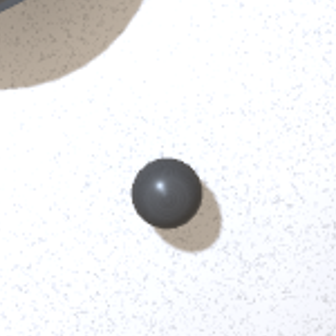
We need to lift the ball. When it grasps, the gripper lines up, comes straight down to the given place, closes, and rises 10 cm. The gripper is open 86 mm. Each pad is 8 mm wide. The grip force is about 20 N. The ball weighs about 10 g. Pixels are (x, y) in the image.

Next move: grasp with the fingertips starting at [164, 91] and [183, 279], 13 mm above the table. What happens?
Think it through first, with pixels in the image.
Way in: clear.
The fingers overlap it by 19 mm from their tips.
Width at the pads: 31 mm
Once gripped, the pads press on it head-on.
Weight: about 10 g
Center of mass: [167, 193], 3 mm horizontally from the middle of where it's gripped
The pads can hold that.
Answer: It's held firmly, and lifts cleanly.
